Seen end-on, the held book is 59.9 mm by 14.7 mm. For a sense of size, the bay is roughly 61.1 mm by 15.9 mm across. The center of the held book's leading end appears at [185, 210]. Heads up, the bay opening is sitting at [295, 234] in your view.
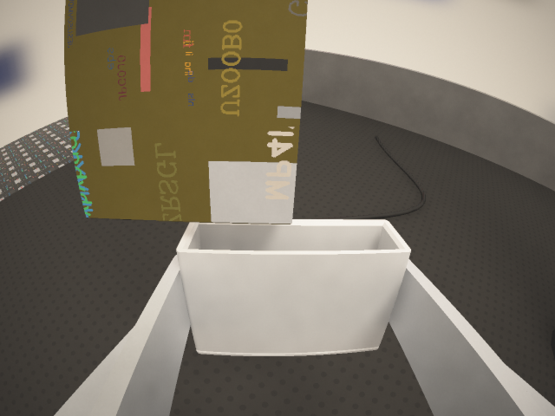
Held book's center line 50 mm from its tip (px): [180, 28]
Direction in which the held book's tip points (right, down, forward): [-0.05, 0.90, 0.44]
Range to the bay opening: 8.7 cm
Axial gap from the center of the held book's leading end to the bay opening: 7 mm
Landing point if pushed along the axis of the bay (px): [188, 232]
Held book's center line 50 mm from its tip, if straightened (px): [178, 30]

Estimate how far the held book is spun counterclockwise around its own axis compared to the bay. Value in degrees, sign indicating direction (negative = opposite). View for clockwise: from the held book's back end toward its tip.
+1.1

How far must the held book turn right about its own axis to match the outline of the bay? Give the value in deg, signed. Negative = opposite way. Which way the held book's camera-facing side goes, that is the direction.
-1.1

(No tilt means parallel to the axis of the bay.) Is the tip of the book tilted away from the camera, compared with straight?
Yes

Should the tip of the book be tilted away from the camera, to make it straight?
No
